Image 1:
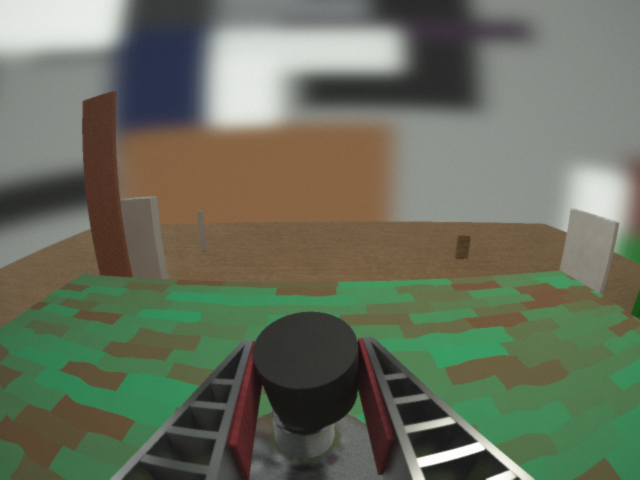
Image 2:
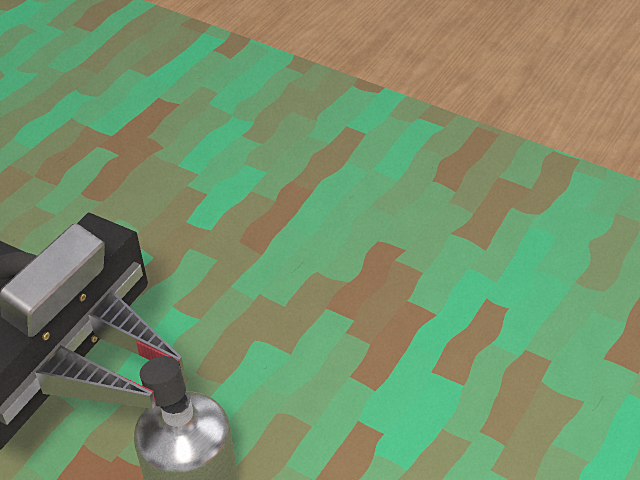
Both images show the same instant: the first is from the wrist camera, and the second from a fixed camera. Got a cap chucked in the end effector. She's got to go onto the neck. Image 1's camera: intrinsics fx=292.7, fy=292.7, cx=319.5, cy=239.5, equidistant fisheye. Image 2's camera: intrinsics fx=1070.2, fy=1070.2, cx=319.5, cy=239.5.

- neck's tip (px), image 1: (303, 411)
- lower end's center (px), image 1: (313, 390)
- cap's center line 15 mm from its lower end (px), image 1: (306, 355)
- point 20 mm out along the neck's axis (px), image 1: (300, 360)
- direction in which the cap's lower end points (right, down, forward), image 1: [0.09, 0.89, 0.45]
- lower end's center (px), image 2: (166, 392)
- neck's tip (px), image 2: (175, 401)
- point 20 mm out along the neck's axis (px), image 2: (170, 381)
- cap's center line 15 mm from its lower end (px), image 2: (160, 374)
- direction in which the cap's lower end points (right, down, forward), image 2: [0.14, 0.80, 0.58]
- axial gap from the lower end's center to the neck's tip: 11 mm
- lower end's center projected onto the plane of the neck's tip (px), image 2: (169, 403)
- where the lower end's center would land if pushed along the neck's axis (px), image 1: (313, 416)

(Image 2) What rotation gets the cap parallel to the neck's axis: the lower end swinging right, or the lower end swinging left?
left

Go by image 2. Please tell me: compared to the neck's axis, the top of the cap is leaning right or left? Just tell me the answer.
left

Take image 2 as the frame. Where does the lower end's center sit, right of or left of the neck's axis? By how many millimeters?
left, 4 mm

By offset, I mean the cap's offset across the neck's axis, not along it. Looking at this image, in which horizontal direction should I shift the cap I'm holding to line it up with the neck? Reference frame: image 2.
To the right.

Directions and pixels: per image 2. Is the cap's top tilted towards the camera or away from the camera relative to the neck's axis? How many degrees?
away, 11.3 degrees

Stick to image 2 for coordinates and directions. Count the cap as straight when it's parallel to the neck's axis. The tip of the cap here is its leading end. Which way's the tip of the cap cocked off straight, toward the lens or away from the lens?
Toward

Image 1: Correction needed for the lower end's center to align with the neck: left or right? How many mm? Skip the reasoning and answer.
left, 3 mm

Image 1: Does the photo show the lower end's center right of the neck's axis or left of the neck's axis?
right

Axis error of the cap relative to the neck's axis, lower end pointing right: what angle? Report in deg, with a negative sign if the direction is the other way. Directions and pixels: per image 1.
+5.4

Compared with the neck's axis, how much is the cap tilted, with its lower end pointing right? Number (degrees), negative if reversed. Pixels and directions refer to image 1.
+5.4

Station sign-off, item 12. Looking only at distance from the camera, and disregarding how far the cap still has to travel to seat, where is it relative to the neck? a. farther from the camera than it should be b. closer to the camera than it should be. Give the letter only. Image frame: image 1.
b

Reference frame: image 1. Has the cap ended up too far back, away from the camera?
No
